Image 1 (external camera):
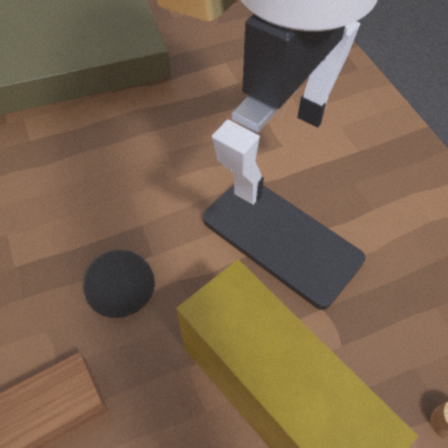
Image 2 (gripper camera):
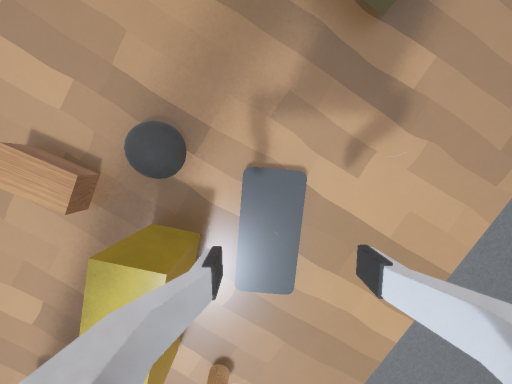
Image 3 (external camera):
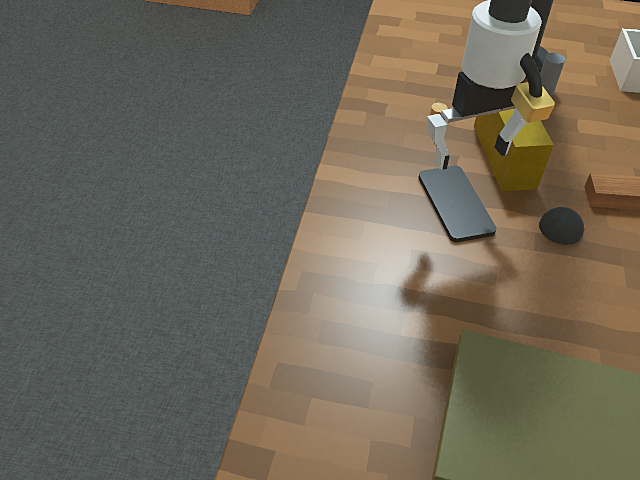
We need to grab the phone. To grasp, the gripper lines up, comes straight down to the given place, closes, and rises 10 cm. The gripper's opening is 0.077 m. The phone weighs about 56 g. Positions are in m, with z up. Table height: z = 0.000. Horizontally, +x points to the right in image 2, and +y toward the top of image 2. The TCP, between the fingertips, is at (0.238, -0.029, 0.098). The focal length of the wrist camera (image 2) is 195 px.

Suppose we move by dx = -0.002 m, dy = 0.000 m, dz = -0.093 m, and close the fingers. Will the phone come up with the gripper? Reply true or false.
true

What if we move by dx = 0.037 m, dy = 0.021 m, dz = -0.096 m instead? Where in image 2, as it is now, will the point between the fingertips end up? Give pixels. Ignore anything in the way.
(309, 197)

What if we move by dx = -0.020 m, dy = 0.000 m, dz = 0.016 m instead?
(254, 275)

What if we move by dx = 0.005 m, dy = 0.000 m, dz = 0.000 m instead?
(298, 260)

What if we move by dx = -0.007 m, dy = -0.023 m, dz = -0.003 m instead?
(275, 293)

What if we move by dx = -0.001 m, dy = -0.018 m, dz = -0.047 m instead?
(277, 253)

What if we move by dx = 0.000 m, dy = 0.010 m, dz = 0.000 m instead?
(289, 244)

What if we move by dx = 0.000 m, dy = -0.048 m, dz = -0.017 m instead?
(283, 313)

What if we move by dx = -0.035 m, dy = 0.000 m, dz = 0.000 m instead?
(228, 260)
